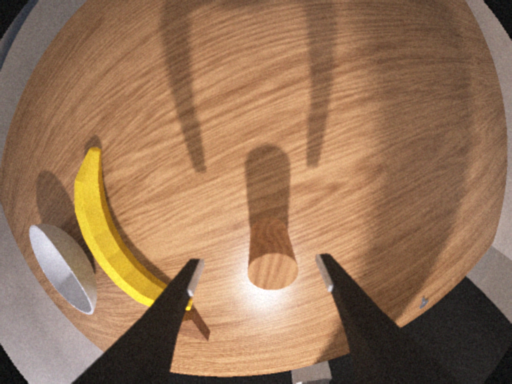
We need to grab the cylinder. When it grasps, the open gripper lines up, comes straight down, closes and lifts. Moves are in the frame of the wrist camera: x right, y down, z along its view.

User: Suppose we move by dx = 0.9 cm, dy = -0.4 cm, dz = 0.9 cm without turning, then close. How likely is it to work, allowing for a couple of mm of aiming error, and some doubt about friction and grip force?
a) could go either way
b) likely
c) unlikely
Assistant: a

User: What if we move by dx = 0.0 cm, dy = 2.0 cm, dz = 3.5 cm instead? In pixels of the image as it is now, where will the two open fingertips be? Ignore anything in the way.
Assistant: (217, 268) and (299, 265)

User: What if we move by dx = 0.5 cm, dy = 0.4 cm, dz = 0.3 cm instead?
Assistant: (213, 265) and (320, 260)

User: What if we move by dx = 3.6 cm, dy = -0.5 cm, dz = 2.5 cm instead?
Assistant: (263, 243) and (349, 236)

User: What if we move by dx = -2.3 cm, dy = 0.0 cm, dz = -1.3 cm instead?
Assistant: (159, 265) and (278, 268)
